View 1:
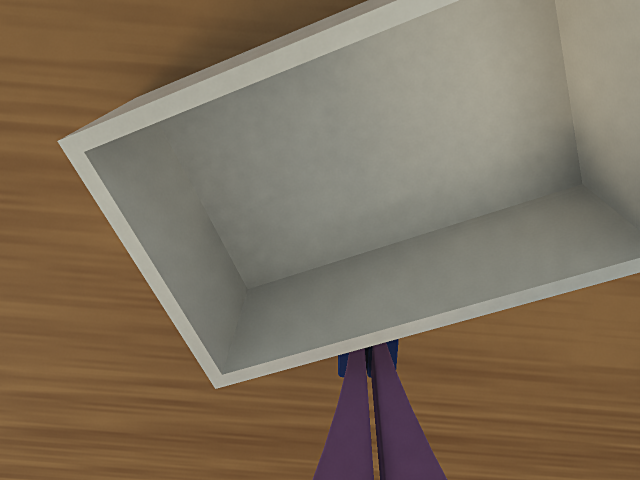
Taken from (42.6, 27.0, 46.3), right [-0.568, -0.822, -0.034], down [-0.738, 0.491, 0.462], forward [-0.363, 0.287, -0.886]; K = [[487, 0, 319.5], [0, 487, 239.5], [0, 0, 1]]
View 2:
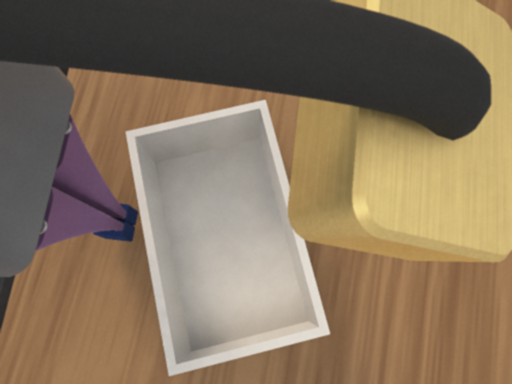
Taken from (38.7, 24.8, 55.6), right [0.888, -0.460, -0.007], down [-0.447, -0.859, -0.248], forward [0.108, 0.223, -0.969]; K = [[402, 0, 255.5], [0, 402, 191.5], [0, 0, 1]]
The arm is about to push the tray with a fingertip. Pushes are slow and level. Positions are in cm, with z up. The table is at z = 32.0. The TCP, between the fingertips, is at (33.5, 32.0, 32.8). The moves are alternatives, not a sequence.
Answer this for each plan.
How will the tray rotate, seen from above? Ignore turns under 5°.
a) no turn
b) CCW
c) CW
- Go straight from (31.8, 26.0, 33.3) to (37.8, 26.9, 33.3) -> b
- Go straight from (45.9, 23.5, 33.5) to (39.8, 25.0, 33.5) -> c
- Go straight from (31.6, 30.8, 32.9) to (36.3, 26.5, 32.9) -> b
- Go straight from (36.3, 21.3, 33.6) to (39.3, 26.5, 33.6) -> b
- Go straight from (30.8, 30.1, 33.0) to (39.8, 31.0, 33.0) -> c
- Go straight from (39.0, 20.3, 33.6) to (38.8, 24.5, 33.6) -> a
